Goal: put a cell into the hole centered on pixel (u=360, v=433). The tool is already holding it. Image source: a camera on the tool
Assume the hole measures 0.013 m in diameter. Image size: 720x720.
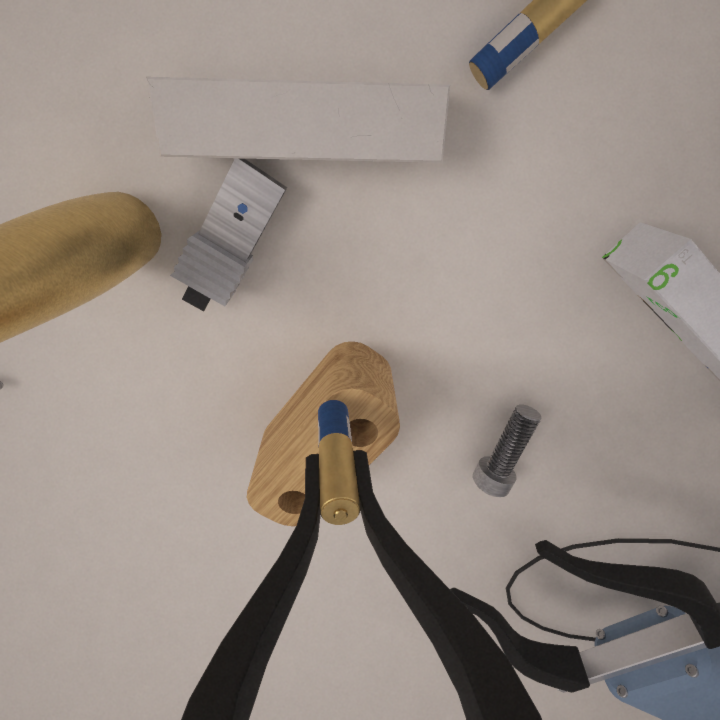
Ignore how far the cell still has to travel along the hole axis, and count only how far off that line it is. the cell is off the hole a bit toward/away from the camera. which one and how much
toward, 11.7 mm
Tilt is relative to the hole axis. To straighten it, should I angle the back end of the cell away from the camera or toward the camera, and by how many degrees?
Toward the camera, 2 degrees
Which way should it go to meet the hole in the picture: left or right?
Right
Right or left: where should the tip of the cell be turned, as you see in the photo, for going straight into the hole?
right
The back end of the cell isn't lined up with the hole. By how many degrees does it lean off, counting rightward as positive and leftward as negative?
+5°
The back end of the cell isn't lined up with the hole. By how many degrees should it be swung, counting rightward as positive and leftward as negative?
-5°
